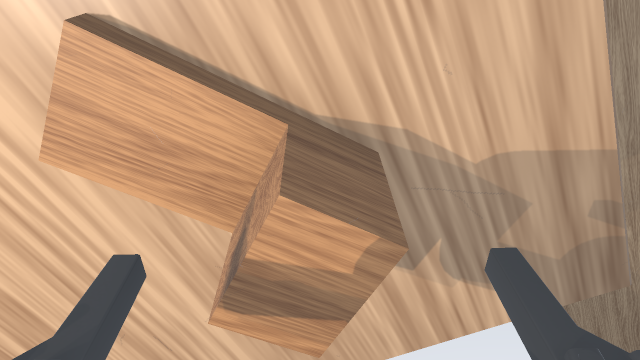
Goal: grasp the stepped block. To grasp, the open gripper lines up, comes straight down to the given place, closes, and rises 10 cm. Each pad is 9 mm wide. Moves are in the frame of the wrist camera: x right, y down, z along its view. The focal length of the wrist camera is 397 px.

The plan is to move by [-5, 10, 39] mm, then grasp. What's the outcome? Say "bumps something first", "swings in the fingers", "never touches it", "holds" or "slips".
holds
